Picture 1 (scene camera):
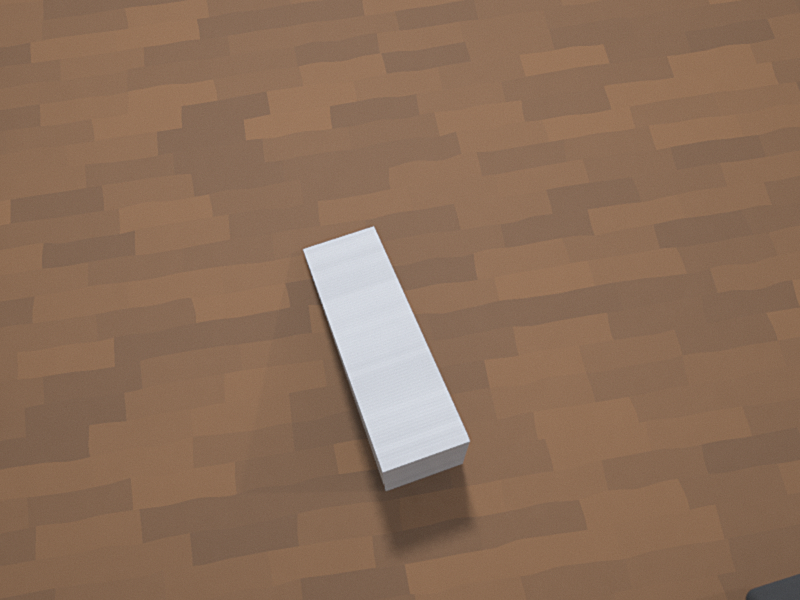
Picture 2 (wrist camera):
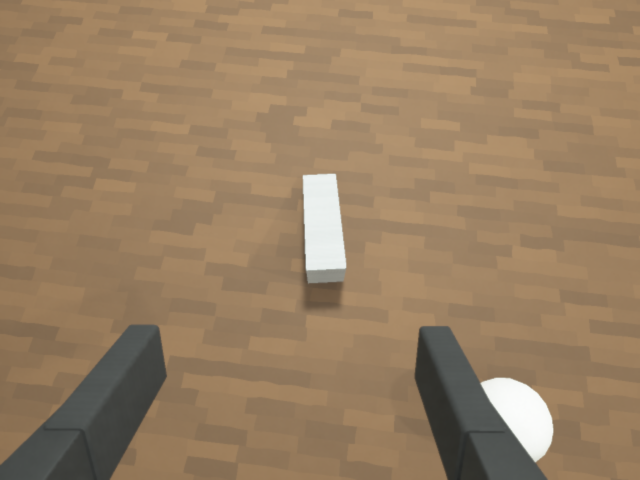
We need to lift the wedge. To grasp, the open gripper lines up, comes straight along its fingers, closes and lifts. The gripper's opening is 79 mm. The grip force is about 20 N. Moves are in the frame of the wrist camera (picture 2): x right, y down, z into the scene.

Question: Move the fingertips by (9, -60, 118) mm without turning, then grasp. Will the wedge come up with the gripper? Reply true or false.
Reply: false

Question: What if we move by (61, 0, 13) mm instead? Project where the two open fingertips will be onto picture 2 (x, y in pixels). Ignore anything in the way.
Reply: (355, 341) and (584, 342)

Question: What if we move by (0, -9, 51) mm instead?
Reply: (209, 300) and (388, 300)

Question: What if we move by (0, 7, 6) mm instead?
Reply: (170, 367) and (411, 368)

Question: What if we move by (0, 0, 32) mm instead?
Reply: (195, 329) and (396, 329)

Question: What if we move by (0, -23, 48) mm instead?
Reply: (207, 267) and (389, 268)

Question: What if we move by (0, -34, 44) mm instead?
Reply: (205, 242) and (392, 242)

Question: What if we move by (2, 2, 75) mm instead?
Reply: (227, 314) and (384, 314)
